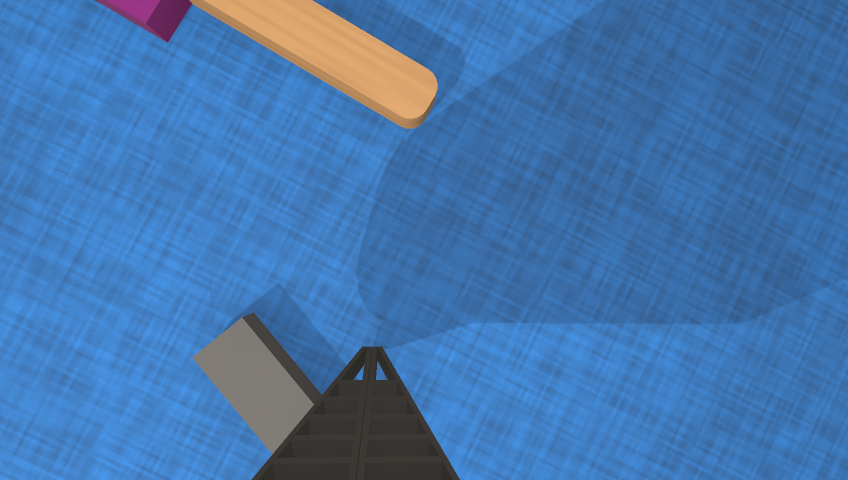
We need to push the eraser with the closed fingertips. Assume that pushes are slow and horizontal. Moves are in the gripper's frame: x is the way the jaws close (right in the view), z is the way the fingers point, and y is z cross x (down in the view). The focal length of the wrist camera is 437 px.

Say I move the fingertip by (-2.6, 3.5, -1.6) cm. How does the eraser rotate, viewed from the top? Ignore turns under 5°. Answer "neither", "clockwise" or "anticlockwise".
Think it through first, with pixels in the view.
The push goes from (372, 353) to (293, 469).
In the view, it goes mostly down.
The center of mass is at (272, 391).
The push's line passes right of the center of mass.
Pushing down, right of the center of mass, turns it clockwise.
Answer: clockwise

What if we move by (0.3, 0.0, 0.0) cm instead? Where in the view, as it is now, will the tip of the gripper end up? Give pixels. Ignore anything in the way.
(380, 353)
